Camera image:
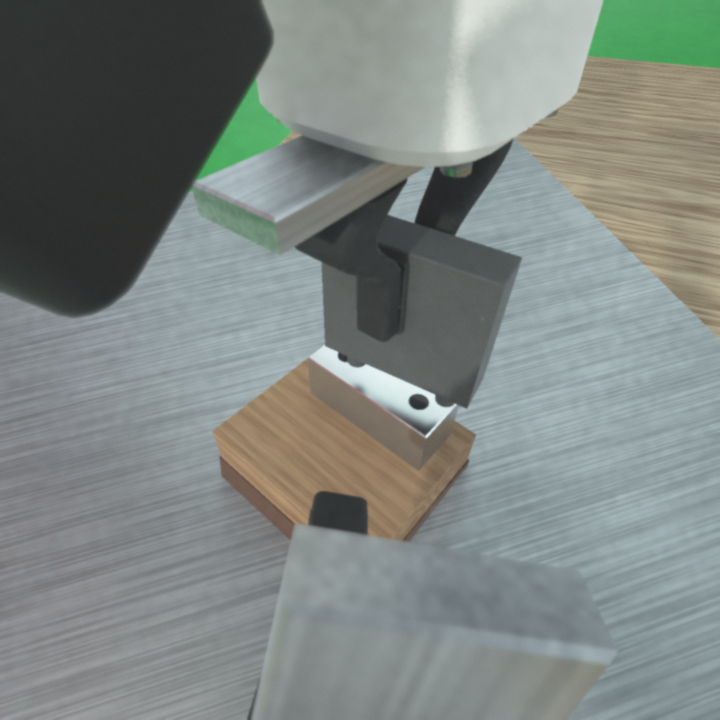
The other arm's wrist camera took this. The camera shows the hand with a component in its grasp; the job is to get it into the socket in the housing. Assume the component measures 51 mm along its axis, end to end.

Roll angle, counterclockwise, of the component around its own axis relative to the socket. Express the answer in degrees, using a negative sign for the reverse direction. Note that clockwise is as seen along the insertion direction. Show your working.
Across its leading end, its midline runs from (349, 358) to (454, 404)
Matched to the socket, that would run from (355, 352) to (449, 411)
So it's rolled about 10° counterclockwise
Final answer: +10

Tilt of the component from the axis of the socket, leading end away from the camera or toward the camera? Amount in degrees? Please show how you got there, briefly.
If it were straight, the component would be seen about 41° from end-on
It's seen about 41° from end-on
Its rear end leans 41 - 41 = 0°
Final answer: 0 degrees

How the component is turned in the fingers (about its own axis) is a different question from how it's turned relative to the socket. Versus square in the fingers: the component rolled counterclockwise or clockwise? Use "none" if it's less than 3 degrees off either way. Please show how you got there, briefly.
Across its leading end, its midline runs from (349, 358) to (454, 404)
Square in the fingers, that would run from (354, 353) to (449, 410)
So it's rolled about 9° counterclockwise
Final answer: counterclockwise

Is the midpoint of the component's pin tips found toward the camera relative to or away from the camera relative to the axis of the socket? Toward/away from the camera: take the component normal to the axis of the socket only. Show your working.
Leading end at (399, 380), socket at (381, 377)
Gap along the axis ≈ 7.0 mm
Pushed straight in, it lands at (397, 394)
Its miss has a component of 15.0 px toward the camera
Scale that way ≈ 2.31 px/mm
Offset = 15.0 / 2.31 = 6.5 mm
Final answer: toward
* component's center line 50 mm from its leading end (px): (417, 243)
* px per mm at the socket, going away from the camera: 2.2
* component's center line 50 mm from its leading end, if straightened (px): (417, 243)
